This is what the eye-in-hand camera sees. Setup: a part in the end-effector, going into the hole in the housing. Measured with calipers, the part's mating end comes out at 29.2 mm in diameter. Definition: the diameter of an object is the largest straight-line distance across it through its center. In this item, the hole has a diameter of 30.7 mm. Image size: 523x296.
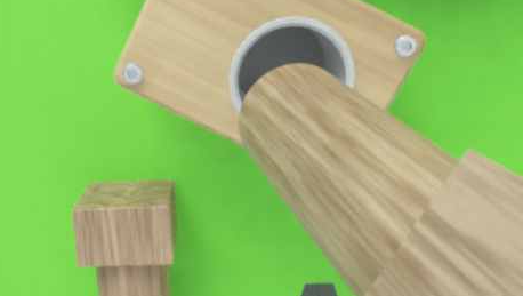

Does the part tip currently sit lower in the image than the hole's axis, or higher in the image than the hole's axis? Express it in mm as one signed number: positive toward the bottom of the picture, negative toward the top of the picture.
6.7
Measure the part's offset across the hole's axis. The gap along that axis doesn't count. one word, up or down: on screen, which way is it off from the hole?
down
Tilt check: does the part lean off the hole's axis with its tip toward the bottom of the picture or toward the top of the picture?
Up
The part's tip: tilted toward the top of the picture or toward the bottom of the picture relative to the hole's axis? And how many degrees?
7° up
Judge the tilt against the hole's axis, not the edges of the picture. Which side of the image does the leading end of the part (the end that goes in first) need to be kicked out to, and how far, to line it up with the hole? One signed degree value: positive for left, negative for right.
-13°
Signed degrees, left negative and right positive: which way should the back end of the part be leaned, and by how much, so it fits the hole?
-13°
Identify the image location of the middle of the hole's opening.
(291, 81)
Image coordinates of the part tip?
(290, 116)
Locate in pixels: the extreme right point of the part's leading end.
(336, 113)
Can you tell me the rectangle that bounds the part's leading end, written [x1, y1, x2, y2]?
[244, 69, 336, 160]
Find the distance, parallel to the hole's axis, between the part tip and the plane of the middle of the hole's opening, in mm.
Can't tell exactly when looking along the axis: roughly 1 to 22 mm. A side view would settle it.
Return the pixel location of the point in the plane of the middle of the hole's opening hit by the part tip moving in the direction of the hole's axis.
(283, 104)
